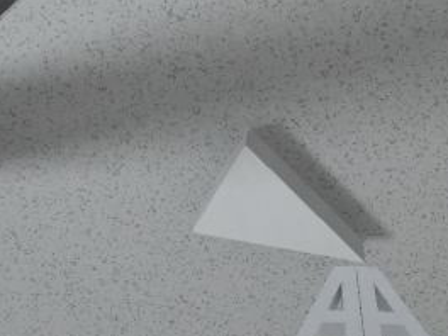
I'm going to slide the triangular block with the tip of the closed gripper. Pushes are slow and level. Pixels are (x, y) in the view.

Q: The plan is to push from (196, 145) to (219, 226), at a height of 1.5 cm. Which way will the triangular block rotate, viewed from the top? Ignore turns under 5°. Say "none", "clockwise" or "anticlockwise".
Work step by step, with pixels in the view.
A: In the view, it goes mostly down.
The center of mass is at (269, 203). Projected to the push's height, it's at (269, 209).
The push's line passes left of the center of mass.
Pushing down, left of the center of mass, turns it counterclockwise.
Answer: anticlockwise
